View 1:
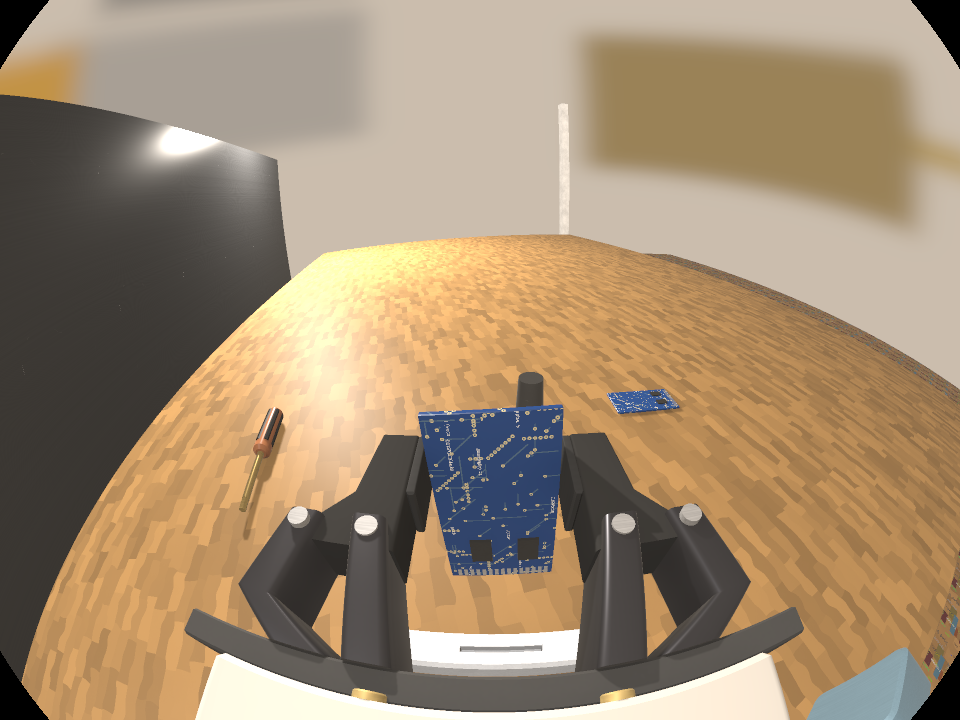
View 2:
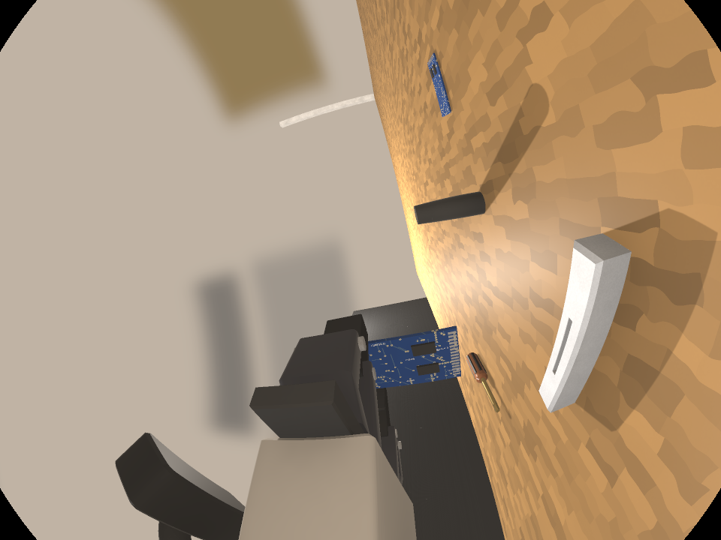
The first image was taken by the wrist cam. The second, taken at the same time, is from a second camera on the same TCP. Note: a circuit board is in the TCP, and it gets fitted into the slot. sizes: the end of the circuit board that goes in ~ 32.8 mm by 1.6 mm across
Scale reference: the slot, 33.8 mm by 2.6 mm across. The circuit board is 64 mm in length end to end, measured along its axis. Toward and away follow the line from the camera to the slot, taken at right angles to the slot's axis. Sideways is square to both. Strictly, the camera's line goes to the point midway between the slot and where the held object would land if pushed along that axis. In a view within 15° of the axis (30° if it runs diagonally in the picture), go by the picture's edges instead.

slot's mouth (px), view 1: (501, 649)
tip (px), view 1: (501, 573)
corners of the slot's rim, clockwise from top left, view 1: (460, 646), (542, 645), (542, 650), (459, 651)
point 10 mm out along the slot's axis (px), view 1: (501, 643)
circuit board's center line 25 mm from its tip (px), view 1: (498, 527)
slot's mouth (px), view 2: (561, 348)
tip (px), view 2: (459, 353)
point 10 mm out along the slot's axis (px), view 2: (543, 355)
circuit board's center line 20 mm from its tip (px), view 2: (415, 361)
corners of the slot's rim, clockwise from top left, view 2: (568, 317), (572, 321), (554, 374), (552, 370)
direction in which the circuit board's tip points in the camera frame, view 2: [0.95, -0.21, -0.25]
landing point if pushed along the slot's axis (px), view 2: (547, 329)
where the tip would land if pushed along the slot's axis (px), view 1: (500, 619)

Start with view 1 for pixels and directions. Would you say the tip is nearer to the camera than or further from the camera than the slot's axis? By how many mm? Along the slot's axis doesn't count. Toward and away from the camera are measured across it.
15 mm further

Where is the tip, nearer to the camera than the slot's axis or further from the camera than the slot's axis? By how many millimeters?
15 mm further

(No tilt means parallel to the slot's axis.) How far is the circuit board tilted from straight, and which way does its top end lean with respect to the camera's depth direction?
4 degrees, top end away from the camera

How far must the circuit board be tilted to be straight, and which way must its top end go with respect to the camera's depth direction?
4 degrees, top end toward the camera

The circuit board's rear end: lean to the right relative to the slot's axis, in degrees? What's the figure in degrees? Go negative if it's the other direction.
-3

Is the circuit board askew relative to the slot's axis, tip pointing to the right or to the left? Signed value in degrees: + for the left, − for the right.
-3

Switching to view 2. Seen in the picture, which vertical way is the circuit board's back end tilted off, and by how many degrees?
Up, 2°
